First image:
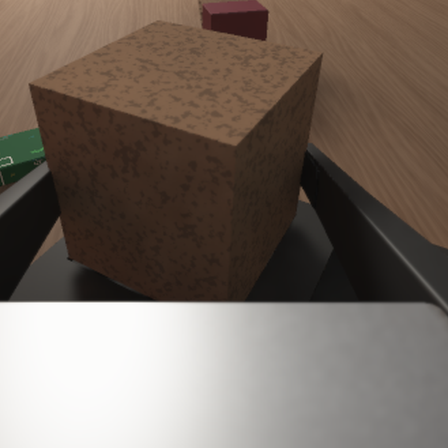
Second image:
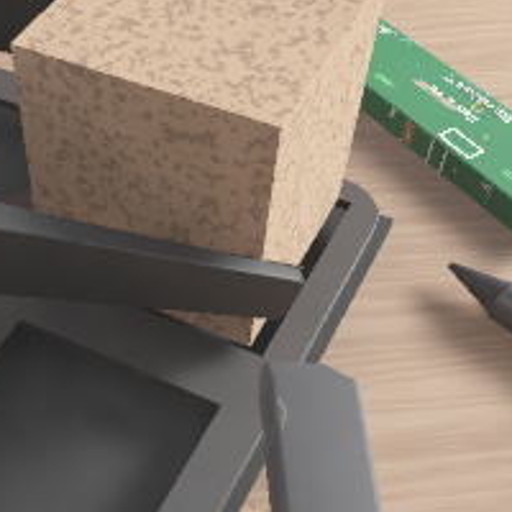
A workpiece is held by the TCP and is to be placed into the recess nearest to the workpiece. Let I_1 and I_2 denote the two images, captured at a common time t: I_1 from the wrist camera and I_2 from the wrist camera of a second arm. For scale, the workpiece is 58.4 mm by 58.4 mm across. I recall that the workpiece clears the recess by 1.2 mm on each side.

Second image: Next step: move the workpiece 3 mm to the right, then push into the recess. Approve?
Yes. It's already straight, so go ahead.
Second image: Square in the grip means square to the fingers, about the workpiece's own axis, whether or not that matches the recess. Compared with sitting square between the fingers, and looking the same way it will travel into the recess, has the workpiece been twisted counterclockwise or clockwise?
clockwise
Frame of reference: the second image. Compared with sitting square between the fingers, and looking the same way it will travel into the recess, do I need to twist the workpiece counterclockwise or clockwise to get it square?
counterclockwise
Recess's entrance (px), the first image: (188, 235)
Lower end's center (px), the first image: (189, 235)
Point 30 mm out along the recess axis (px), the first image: (186, 167)
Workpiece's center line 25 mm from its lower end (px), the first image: (188, 178)
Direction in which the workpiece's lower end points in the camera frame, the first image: [-0.01, 0.81, 0.58]
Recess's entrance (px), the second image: (203, 236)
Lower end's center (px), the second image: (194, 230)
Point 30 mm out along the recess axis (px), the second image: (210, 145)
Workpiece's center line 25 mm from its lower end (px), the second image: (198, 155)
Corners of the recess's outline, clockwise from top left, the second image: (156, 138), (352, 202), (262, 356), (48, 271)
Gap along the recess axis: 3 mm
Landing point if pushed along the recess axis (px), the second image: (193, 237)
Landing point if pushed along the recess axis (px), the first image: (189, 240)
